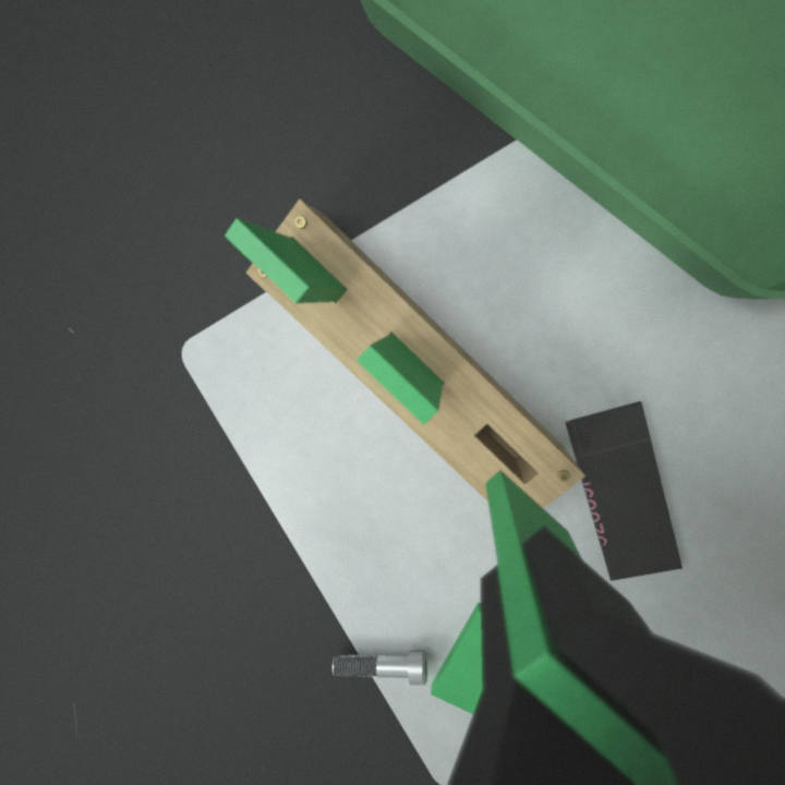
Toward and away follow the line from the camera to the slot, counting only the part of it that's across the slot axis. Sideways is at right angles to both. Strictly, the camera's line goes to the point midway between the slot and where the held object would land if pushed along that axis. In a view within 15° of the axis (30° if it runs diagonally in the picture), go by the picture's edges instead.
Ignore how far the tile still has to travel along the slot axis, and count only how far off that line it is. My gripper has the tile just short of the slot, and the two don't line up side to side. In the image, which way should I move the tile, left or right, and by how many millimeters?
Left, 1.0 mm
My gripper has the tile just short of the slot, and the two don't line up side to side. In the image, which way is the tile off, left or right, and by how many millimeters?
Right, 1.0 mm
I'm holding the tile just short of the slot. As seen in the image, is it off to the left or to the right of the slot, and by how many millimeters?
To the right, 1.0 mm
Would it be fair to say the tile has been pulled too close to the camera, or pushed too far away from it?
pushed
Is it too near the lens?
No
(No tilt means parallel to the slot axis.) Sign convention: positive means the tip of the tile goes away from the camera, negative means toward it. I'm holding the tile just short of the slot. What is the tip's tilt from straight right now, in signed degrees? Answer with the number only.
2
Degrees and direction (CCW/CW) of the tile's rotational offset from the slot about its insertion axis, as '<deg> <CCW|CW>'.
2 CCW
